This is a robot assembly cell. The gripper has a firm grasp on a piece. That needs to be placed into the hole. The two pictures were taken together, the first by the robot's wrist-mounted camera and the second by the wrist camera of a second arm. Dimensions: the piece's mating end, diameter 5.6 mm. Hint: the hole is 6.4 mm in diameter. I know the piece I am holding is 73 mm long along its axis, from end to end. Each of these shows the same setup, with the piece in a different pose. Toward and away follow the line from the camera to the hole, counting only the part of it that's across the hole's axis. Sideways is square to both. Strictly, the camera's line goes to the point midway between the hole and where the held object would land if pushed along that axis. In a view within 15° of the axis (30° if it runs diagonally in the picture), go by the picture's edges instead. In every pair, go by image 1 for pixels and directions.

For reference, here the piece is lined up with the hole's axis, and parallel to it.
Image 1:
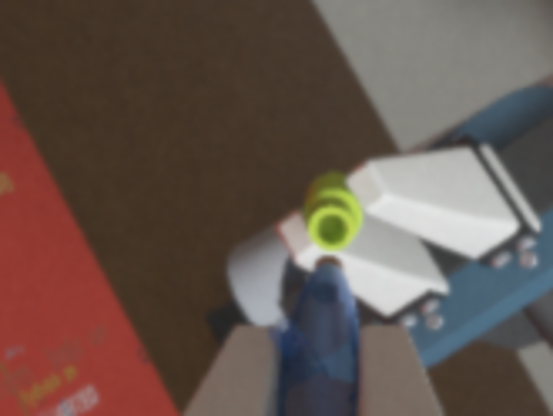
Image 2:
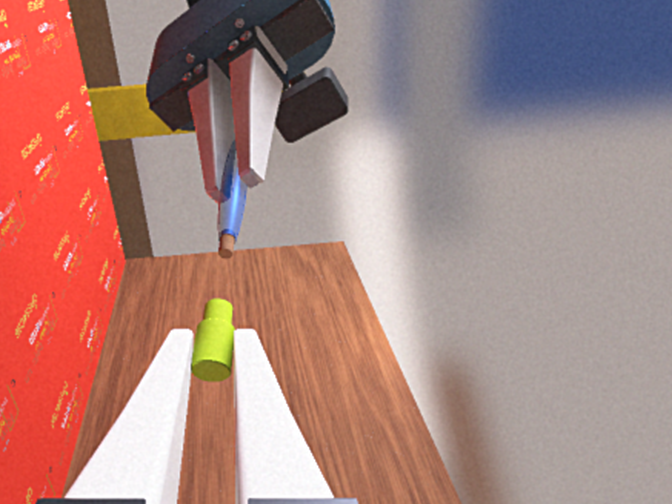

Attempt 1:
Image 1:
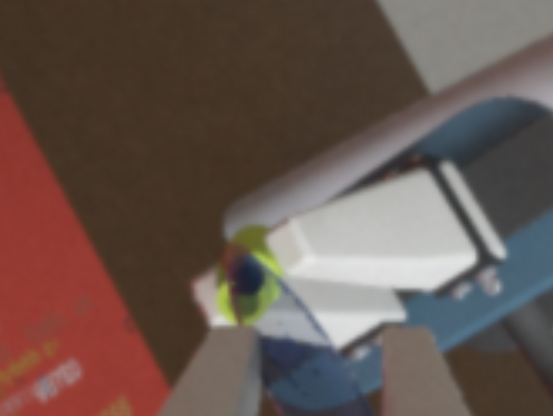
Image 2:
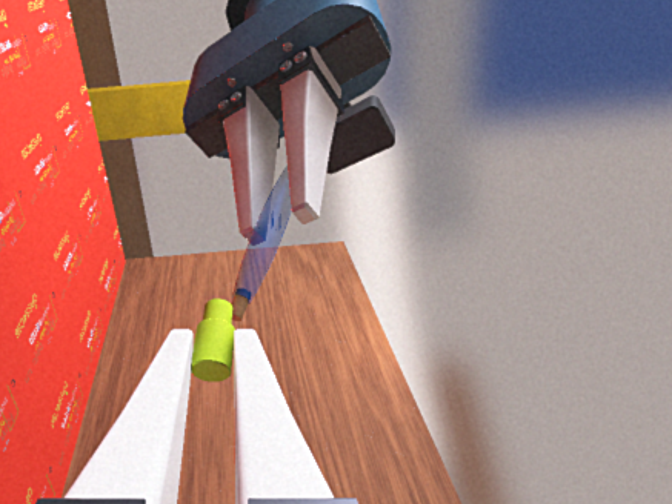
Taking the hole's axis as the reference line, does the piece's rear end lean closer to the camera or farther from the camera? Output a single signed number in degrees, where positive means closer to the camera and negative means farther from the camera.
7
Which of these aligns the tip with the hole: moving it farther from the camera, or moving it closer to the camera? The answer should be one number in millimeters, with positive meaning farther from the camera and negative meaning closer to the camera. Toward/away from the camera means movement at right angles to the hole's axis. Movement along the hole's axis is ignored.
8.7

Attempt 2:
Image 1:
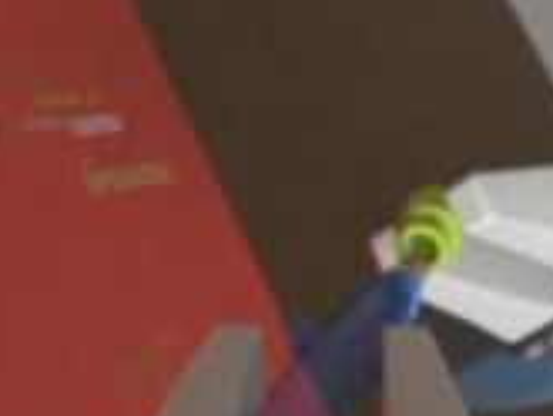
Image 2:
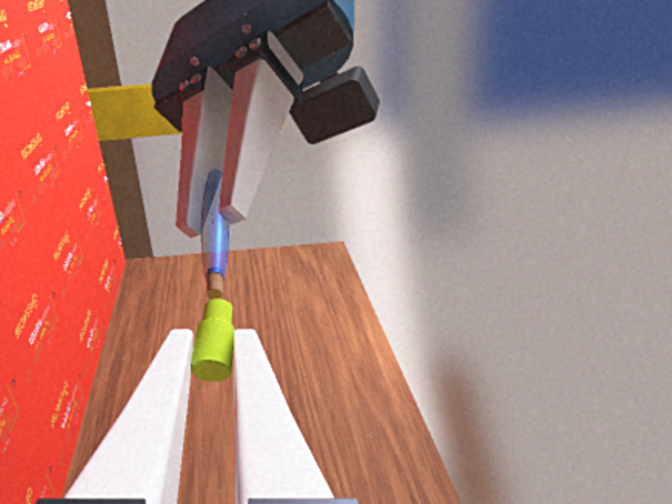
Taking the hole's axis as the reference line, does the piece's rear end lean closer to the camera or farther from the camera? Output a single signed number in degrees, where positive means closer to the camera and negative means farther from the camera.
-3
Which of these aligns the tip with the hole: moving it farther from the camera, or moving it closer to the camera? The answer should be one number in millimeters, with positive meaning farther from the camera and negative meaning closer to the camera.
-2.3

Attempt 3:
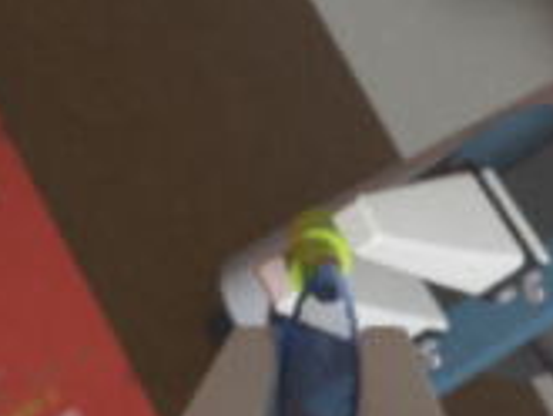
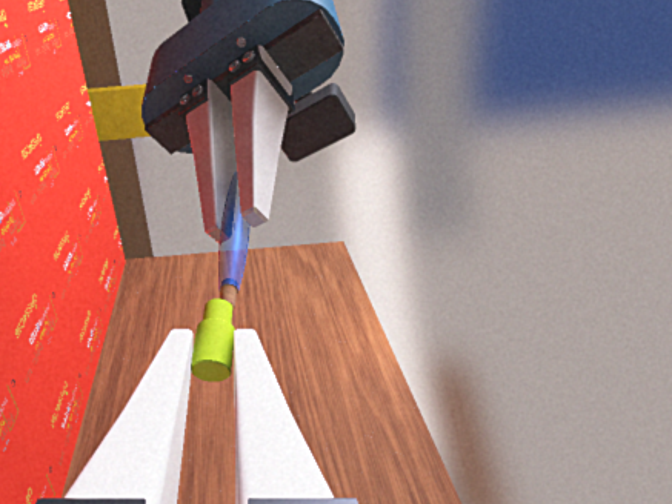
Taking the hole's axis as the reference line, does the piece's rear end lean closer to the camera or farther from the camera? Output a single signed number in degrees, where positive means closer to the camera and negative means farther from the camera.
0
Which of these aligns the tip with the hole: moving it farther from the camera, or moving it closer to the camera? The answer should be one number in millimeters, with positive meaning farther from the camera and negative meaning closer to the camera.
1.6

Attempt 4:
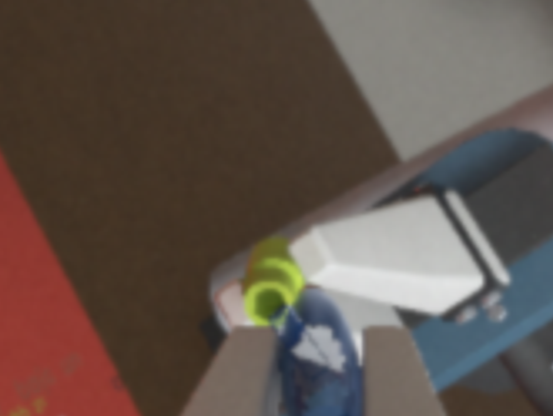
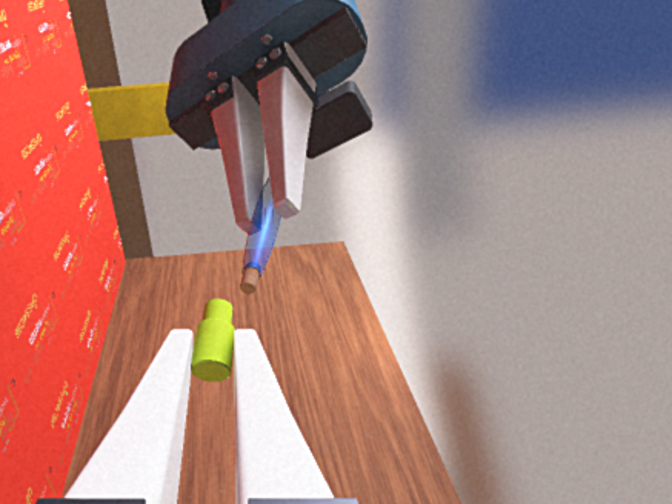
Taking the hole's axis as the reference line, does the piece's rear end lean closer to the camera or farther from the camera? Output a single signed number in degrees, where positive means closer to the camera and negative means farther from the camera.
9
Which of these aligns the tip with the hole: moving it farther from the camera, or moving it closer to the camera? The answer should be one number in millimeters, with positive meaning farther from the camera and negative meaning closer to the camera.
5.6
